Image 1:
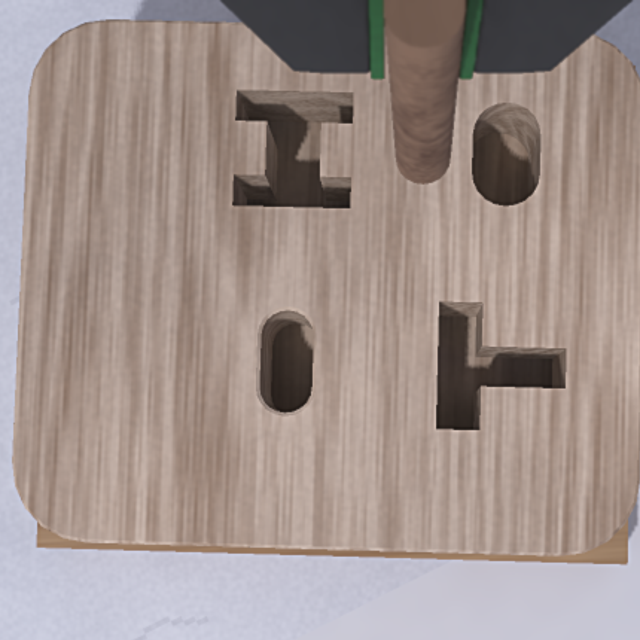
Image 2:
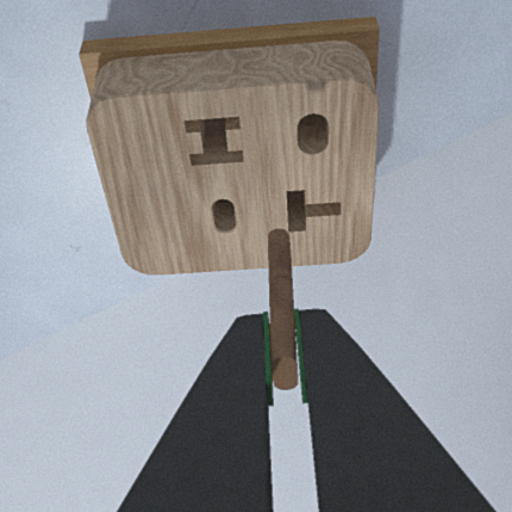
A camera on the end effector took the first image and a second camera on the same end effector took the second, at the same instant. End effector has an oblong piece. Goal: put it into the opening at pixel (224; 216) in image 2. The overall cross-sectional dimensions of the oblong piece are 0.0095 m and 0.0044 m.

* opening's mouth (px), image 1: (286, 361)
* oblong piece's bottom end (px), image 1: (423, 124)
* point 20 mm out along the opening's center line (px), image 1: (264, 339)
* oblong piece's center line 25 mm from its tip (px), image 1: (424, 6)
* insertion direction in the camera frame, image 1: [0.01, 0.06, 1.00]
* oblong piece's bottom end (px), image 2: (279, 246)
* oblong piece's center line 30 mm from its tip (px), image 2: (284, 366)
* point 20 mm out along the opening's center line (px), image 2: (223, 274)
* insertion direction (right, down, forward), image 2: [-0.01, -0.72, 0.69]
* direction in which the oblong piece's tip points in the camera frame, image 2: [0.01, -0.73, 0.69]
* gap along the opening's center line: 29 mm
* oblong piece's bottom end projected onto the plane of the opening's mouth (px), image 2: (273, 157)
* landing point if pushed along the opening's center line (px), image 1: (417, 205)

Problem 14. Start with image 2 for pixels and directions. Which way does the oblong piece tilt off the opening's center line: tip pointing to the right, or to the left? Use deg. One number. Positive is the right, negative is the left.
0.9

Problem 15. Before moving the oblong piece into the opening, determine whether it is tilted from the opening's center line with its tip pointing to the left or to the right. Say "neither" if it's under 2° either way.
neither

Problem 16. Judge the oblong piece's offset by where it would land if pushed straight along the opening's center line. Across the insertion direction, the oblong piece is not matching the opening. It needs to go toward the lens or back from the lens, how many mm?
Back from the lens, 17 mm.

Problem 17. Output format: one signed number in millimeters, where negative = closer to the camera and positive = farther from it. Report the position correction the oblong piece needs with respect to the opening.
17

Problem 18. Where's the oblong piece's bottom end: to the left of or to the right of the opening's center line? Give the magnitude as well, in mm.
right, 12 mm

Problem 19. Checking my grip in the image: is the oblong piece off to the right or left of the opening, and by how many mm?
Right, 12 mm

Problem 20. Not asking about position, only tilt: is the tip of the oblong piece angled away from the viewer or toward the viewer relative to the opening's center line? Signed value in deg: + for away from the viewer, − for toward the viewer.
-0.4

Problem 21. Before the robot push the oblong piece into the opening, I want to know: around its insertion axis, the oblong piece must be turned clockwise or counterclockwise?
Clockwise

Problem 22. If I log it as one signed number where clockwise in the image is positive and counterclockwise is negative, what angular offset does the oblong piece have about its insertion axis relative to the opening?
-1.6°
